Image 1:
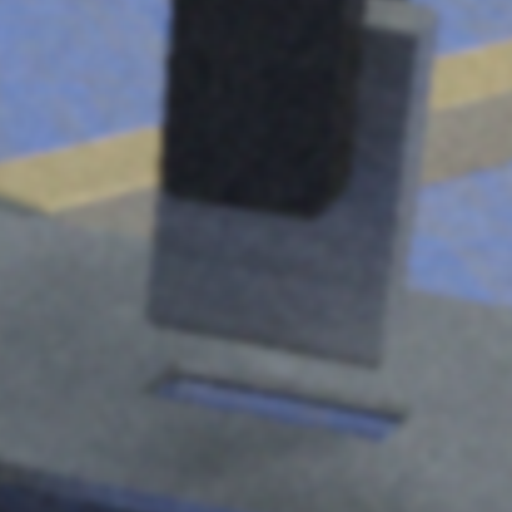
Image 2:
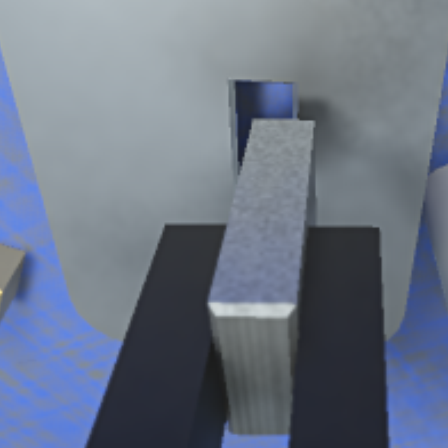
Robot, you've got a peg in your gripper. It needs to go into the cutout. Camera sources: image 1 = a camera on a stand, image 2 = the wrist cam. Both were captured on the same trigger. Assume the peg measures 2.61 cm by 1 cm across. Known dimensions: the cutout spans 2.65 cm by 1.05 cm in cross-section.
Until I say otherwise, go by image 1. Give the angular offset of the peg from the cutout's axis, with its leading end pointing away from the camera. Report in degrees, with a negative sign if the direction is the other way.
0
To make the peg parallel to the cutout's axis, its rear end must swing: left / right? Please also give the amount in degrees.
left, 1 degree
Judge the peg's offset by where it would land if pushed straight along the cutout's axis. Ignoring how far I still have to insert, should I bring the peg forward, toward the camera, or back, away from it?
I should bring it back.
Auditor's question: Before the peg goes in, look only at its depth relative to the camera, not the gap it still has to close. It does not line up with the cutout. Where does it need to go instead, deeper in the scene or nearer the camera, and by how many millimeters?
Deeper in the scene, 5.1 mm
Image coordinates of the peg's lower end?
[272, 336]
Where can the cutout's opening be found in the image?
[279, 399]
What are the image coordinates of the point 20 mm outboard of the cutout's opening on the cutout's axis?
[295, 228]
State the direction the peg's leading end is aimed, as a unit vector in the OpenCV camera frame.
[-0.10, 0.96, 0.27]
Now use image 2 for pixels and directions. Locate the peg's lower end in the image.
[287, 177]
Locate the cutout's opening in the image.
[264, 144]
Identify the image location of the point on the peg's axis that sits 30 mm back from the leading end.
[266, 321]
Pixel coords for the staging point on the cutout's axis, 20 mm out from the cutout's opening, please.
[248, 220]
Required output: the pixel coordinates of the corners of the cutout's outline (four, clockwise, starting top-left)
[233, 83], [292, 87], [291, 197], [238, 194]
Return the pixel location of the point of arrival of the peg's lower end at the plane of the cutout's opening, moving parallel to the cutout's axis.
[292, 145]
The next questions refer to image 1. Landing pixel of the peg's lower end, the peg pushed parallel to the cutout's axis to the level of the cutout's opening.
[265, 415]
